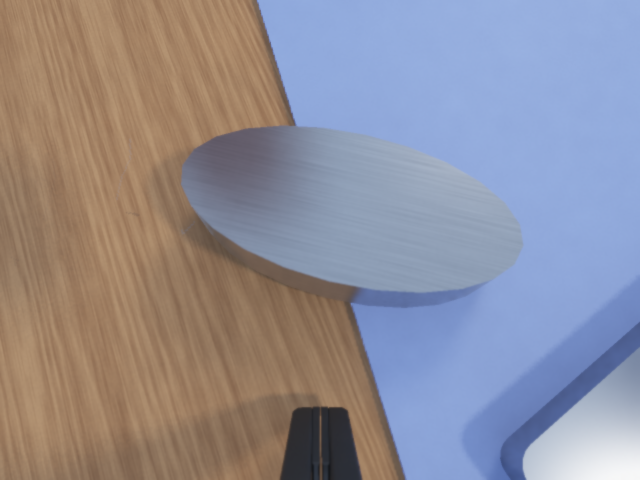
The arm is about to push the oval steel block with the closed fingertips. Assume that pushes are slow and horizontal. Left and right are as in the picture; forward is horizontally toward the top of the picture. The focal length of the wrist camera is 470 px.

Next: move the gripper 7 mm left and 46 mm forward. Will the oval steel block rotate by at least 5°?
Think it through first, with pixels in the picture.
The push goes from (320, 413) to (290, 222).
In the picture, it goes mostly up.
The center of mass is at (345, 219). Projected to the push's height, it's at (344, 226).
The push's line passes left of the center of mass.
Pushing up, left of the center of mass, turns it clockwise.
Answer: Yes
